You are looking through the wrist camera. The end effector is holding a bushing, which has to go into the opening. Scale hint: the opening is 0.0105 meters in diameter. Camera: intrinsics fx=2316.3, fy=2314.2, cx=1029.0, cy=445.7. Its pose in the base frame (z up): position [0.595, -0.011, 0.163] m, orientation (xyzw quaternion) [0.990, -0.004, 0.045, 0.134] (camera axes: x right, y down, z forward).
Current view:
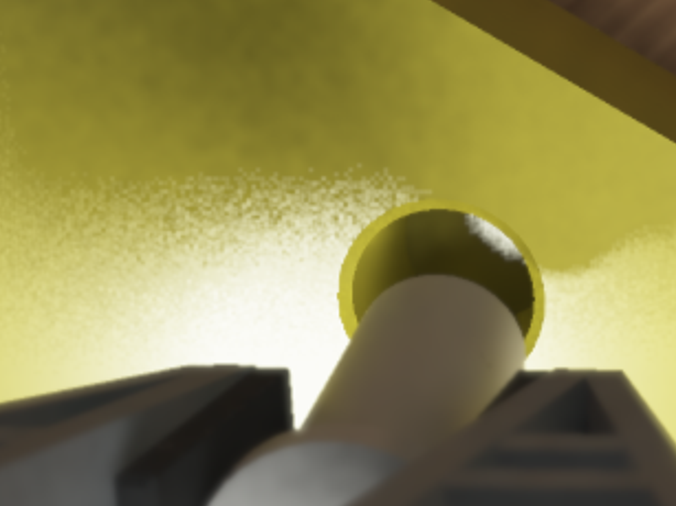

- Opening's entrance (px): (441, 300)
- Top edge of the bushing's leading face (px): (434, 274)
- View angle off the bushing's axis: 22 degrees
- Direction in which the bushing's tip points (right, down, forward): [-0.08, -0.38, 0.92]
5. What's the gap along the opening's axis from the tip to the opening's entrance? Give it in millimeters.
Unclear from nearly end-on: probably 12 to 27 mm. A look from the side would help.
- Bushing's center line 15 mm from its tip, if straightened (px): (389, 430)
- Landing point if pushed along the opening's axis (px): (490, 282)
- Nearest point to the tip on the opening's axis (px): (385, 374)
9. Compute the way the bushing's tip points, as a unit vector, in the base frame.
[0.01, 0.12, -0.99]
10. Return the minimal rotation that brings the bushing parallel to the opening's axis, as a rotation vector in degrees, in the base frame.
[-7, 1, 0]
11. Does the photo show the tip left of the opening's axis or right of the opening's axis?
Right
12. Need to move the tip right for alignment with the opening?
No
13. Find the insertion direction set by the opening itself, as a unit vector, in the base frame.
[0.00, 0.00, -1.00]
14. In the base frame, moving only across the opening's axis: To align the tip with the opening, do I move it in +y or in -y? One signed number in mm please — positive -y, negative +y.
+1.0
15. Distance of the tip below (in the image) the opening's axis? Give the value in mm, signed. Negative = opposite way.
-1.0
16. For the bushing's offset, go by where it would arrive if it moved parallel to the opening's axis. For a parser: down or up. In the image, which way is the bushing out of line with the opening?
up
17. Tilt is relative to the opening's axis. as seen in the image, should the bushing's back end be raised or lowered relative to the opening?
it should be raised.
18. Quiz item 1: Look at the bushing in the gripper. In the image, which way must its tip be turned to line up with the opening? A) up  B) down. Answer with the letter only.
B
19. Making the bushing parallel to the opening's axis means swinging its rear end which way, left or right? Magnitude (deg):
Right, 1 degree
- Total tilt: 7 degrees
